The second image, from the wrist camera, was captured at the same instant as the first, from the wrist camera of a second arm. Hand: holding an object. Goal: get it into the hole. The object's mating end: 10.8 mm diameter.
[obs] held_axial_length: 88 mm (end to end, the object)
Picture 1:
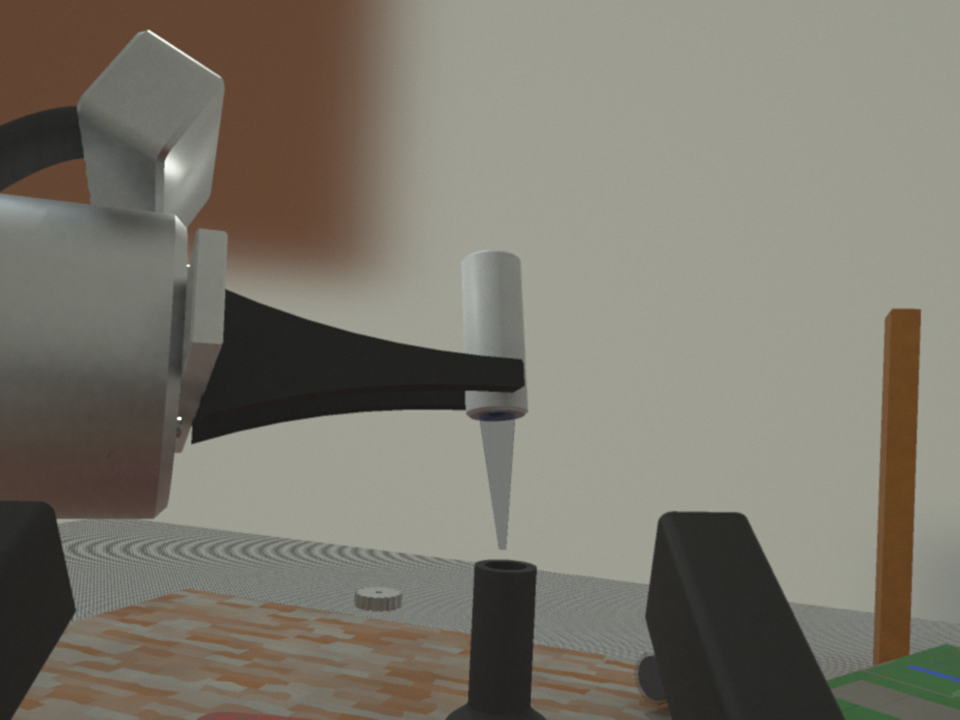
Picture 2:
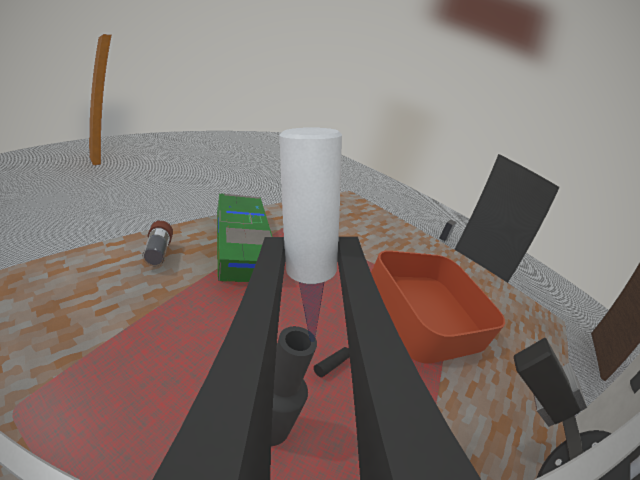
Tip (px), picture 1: (502, 549)
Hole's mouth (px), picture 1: (505, 565)
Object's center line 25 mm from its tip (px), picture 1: (499, 461)
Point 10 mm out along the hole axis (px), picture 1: (507, 530)
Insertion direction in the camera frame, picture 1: [-0.05, 1.00, -0.03]
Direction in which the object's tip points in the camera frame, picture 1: [0.04, 0.96, -0.26]
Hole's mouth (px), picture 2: (298, 340)
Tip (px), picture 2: (312, 340)
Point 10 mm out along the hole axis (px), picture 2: (302, 326)
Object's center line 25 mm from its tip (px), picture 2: (311, 298)
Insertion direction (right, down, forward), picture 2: [-0.26, 0.84, 0.47]
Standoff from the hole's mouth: 0.0058 m
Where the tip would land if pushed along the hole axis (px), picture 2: (309, 348)
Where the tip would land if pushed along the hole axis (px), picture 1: (501, 569)
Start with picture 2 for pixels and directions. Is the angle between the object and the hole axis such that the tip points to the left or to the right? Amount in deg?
Right, 14°
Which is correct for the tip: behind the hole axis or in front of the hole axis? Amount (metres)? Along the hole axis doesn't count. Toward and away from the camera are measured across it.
In front, 0.0021 m
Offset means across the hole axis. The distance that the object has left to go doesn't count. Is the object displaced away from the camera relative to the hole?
No
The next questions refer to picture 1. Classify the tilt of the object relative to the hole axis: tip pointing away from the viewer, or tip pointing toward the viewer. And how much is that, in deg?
Toward, 14°
